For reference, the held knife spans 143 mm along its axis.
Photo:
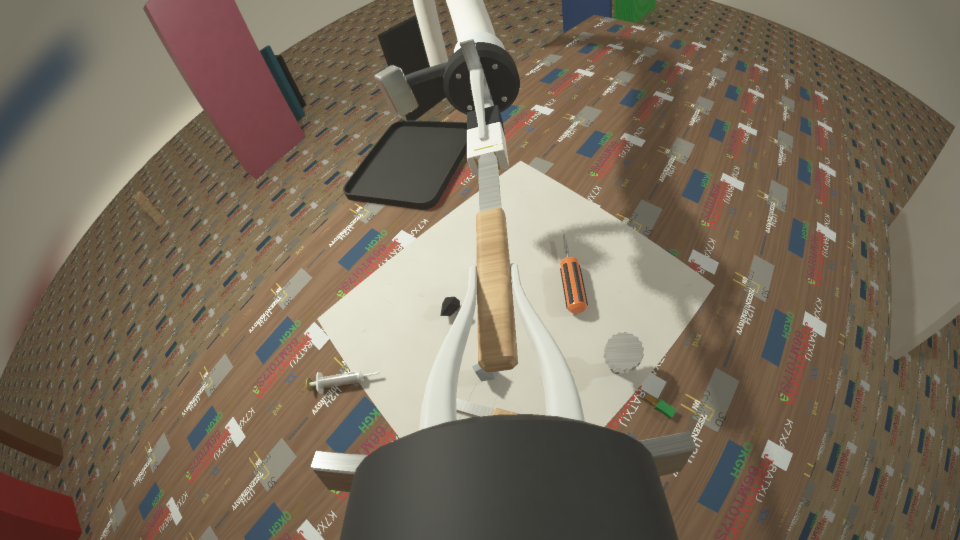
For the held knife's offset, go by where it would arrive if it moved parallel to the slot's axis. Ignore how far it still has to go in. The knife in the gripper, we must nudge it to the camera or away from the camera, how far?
Away from the camera, 9.4 mm.
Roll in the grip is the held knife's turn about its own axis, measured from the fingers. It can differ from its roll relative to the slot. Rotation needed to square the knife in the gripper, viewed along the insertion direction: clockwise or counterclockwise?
Clockwise
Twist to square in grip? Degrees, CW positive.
+12°
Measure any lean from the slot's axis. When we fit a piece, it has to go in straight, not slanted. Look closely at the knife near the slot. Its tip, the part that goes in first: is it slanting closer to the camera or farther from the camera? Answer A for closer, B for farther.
B
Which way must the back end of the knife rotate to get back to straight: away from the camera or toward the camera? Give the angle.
Away from the camera, 2°
